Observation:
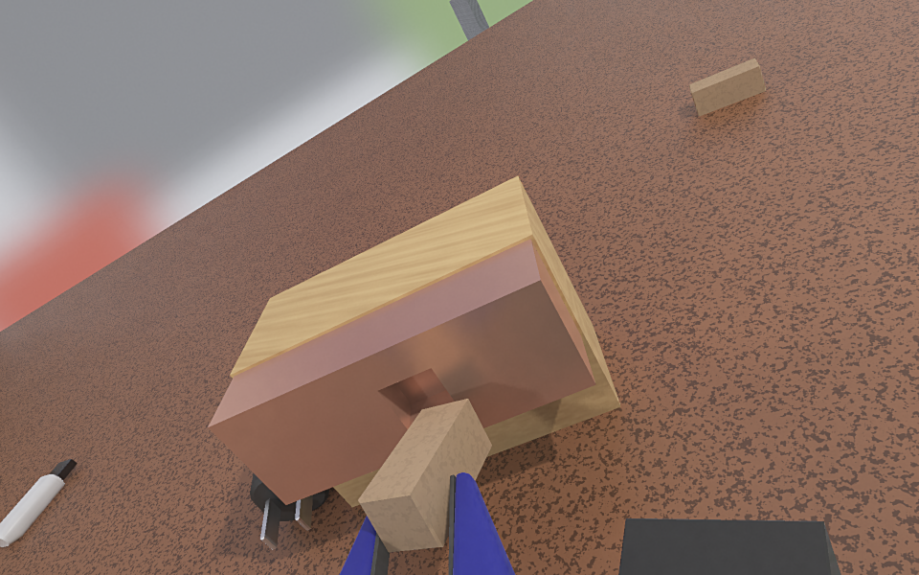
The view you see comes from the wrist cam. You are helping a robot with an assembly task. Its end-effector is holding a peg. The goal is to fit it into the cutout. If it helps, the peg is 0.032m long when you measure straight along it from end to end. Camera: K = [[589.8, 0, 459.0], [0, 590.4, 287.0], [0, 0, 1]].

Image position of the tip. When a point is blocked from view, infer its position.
(457, 426)

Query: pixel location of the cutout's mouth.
(419, 400)

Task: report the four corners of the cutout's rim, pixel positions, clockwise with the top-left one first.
(377, 390), (431, 368), (460, 410), (408, 430)

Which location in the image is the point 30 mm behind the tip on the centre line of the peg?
(403, 516)

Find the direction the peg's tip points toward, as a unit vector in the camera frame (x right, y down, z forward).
[0.34, -0.39, 0.86]

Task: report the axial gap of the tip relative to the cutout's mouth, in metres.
0.0074 m

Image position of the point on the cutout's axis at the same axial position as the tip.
(417, 421)

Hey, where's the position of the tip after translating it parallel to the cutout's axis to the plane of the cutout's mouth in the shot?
(457, 405)

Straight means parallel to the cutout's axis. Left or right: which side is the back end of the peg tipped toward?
Left

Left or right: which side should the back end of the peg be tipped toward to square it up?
Right

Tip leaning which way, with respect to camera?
Away from the camera.

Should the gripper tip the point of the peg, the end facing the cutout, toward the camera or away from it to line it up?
Toward the camera
